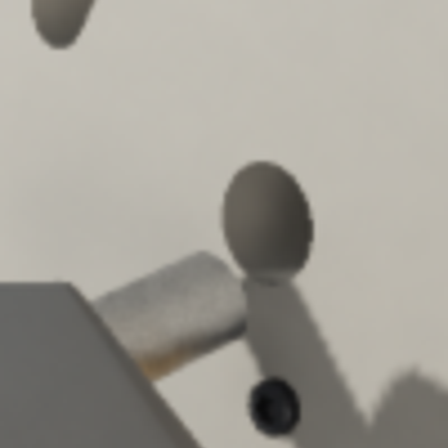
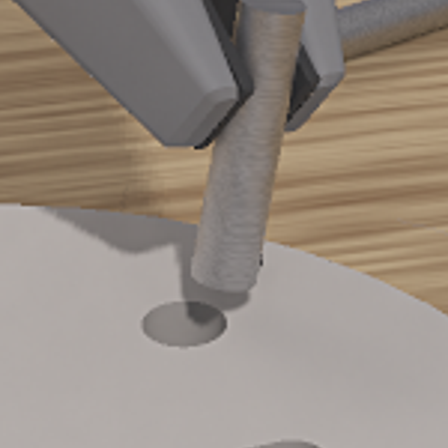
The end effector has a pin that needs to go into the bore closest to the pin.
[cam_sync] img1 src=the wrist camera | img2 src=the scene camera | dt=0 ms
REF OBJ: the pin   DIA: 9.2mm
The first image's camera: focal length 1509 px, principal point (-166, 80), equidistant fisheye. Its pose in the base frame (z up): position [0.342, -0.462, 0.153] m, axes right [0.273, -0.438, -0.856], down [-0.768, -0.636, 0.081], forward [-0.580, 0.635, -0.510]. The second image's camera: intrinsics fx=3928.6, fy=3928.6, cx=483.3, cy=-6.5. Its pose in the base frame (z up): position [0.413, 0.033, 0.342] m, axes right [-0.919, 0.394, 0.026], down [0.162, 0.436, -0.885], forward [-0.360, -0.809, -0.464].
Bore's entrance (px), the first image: (266, 223)
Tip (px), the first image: (214, 297)
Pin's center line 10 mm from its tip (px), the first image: (132, 336)
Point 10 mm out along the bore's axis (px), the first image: (190, 239)
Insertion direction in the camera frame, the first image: [0.86, -0.08, 0.51]
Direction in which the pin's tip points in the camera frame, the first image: [0.86, -0.28, 0.43]
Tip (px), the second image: (223, 277)
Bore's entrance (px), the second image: (184, 323)
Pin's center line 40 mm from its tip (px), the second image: (272, 8)
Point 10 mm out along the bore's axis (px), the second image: (183, 261)
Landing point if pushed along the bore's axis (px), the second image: (223, 306)
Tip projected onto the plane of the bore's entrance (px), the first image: (249, 288)

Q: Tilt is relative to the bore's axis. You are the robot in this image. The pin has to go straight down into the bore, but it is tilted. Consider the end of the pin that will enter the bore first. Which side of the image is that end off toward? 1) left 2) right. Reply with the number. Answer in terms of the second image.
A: 1

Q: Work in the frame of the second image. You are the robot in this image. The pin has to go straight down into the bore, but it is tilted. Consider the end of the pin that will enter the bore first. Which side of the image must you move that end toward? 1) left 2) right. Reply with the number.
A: 2

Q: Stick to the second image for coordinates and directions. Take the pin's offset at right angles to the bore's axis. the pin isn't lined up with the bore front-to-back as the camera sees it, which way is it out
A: back, away from the camera

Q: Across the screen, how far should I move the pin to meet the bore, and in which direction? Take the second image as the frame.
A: 5 mm to the left

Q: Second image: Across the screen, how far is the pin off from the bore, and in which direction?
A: 5 mm to the right

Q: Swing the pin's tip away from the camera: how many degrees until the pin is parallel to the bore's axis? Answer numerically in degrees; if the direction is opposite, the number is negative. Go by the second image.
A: 8

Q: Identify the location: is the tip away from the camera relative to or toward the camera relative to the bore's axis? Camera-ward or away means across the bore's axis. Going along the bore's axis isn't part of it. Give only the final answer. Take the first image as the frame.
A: Away

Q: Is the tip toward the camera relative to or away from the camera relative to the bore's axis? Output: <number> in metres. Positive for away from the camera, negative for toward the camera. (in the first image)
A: 0.004

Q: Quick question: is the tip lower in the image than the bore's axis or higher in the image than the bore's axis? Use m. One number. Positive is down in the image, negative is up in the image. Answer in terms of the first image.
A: 0.006

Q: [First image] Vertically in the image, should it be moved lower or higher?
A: Higher
